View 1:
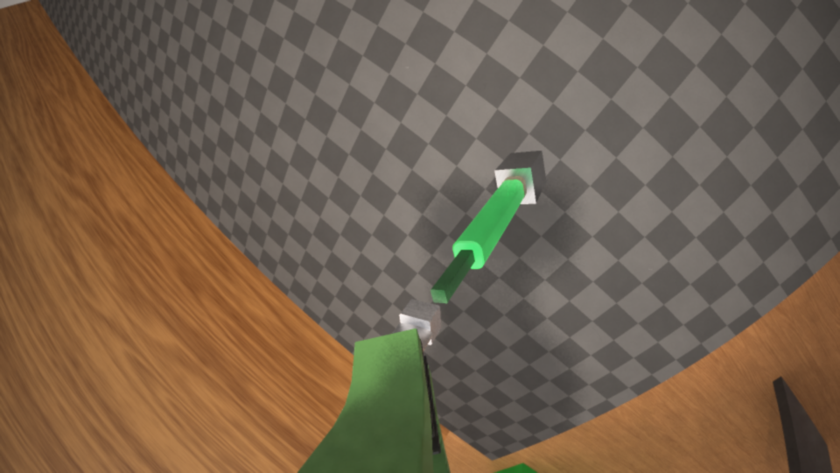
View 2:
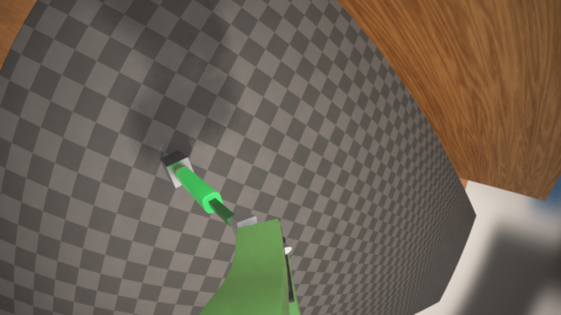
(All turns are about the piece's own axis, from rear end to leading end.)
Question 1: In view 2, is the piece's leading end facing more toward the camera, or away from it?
Away
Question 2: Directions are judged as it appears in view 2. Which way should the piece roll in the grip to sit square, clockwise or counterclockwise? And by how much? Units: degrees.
Counterclockwise, 11°
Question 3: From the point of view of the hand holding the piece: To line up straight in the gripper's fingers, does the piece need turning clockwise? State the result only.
No
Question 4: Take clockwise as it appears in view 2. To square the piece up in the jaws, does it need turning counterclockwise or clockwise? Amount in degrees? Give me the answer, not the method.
Counterclockwise, 11°
